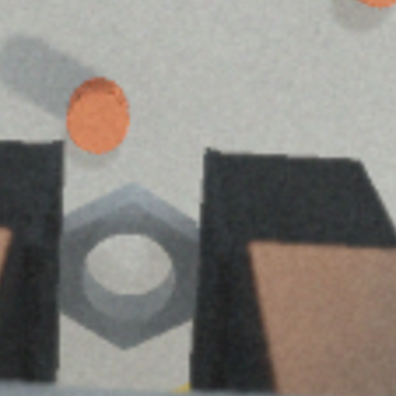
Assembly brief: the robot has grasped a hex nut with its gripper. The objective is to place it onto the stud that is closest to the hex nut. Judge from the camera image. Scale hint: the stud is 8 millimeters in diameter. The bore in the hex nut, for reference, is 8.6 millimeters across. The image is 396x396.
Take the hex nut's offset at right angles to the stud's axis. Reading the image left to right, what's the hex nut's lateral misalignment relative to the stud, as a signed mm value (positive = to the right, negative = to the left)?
+3.7 mm
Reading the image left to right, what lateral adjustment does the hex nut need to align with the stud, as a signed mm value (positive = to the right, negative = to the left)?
-3.7 mm
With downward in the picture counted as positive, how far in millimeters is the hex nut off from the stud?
+5.7 mm
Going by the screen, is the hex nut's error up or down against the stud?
The error is down on the screen.
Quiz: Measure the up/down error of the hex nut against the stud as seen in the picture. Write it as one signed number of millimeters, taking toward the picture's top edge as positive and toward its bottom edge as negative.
-5.7 mm
